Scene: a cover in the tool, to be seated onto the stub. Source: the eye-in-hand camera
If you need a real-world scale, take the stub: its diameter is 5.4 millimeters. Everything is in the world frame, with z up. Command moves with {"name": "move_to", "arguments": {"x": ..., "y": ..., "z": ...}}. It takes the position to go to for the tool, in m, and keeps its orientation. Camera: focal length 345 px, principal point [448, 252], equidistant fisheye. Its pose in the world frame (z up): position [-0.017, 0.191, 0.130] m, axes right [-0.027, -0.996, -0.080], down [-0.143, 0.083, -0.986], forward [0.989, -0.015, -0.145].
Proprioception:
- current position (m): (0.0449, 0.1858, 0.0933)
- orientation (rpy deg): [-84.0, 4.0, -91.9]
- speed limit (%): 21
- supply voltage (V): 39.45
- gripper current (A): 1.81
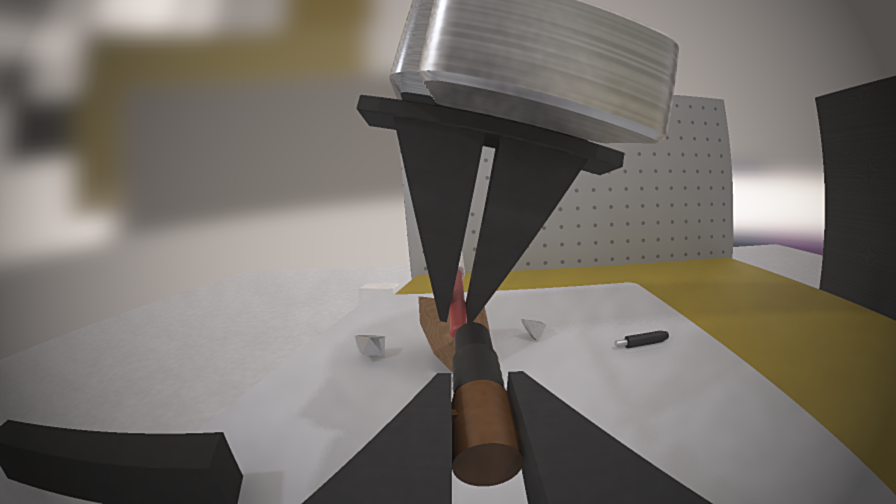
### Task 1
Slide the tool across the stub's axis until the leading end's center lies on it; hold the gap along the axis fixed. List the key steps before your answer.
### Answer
Now at (0.0449, 0.1858, 0.0933)
Move by (0.0005, 0.0036, -0.0030)
x: 0.0449 + 0.0005 = 0.0454
y: 0.1858 + 0.0036 = 0.1894
z: 0.0933 - 0.0030 = 0.0903
=> {"name": "move_to", "arguments": {"x": 0.0454, "y": 0.1894, "z": 0.0903}}
